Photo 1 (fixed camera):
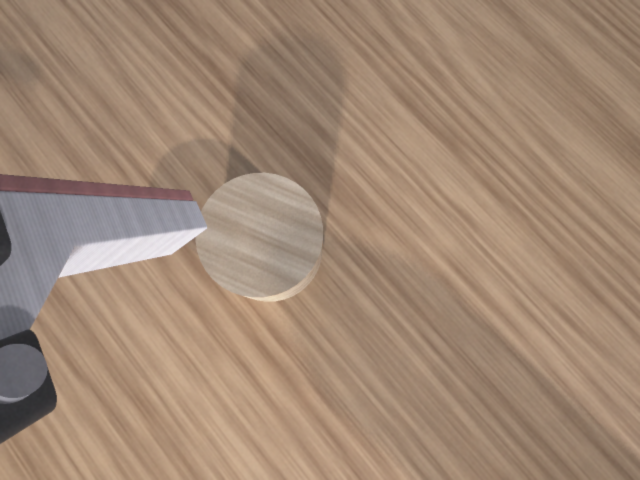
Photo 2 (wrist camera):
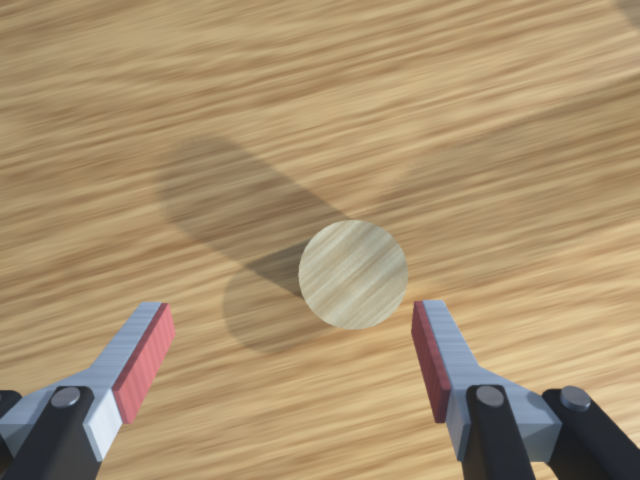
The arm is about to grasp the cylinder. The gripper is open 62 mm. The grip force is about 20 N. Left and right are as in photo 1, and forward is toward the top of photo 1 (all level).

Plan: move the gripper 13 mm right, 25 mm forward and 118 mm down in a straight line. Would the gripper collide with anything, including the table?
Yes.
